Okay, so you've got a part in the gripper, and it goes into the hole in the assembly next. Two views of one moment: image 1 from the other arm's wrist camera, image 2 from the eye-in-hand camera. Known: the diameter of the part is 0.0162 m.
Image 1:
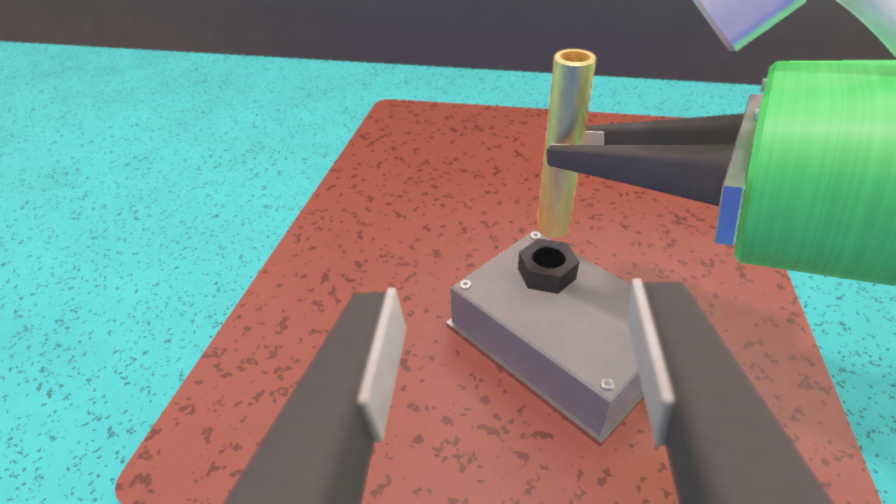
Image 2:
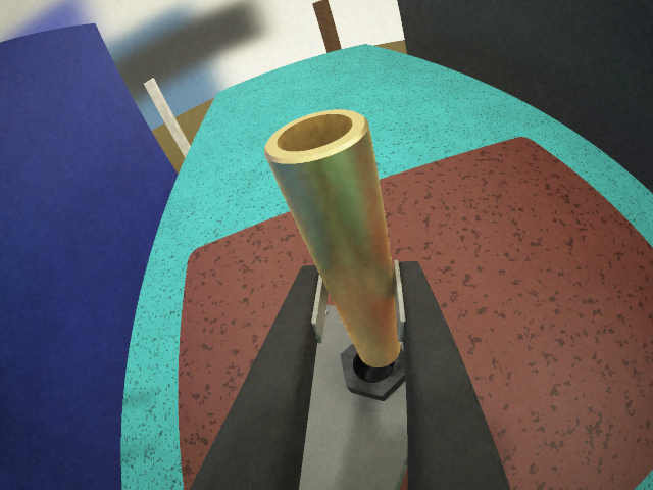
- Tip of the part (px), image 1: [552, 227]
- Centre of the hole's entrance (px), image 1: [548, 256]
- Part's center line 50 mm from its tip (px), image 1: [564, 136]
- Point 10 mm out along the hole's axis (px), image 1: [550, 241]
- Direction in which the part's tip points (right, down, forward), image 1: [0.03, 0.76, 0.65]
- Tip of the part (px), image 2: [379, 347]
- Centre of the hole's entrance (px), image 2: [373, 362]
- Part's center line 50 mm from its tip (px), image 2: [357, 270]
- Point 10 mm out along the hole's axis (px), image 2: [370, 355]
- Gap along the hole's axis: 1.6 cm
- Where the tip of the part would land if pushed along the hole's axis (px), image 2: [382, 360]
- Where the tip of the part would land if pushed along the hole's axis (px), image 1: [549, 251]
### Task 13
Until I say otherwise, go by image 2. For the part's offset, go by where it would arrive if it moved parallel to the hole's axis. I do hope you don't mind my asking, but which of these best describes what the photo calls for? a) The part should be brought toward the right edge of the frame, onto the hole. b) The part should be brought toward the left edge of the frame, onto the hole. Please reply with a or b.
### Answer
b
